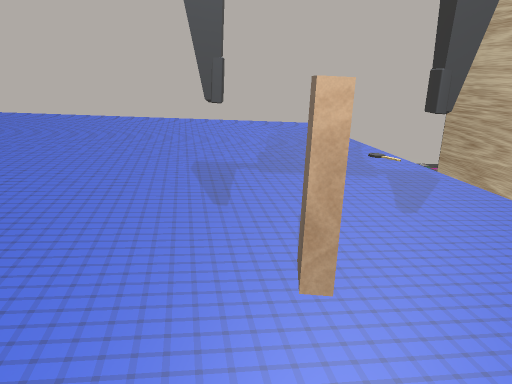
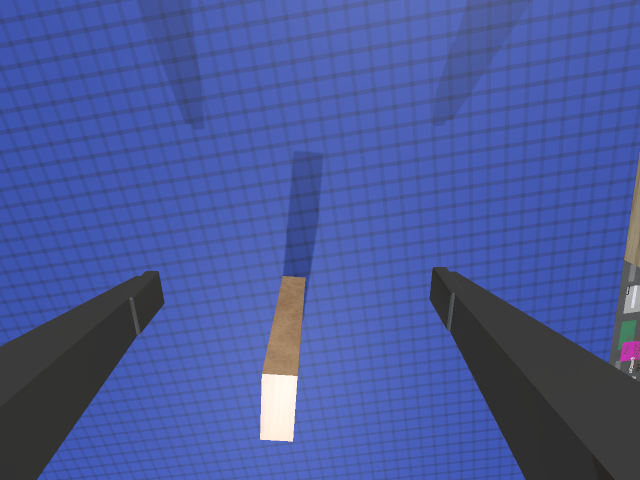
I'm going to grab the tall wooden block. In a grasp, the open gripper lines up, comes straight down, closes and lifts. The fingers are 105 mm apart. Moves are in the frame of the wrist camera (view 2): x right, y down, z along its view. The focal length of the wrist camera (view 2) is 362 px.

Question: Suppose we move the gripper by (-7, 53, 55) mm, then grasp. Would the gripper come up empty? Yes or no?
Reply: No

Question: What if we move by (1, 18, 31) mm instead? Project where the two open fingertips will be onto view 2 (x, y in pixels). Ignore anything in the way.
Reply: (193, 316) and (413, 313)

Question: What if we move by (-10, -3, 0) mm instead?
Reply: (136, 279) and (405, 275)

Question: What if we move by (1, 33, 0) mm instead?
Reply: (165, 370) and (433, 366)

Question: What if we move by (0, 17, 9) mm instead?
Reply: (170, 325) and (422, 321)
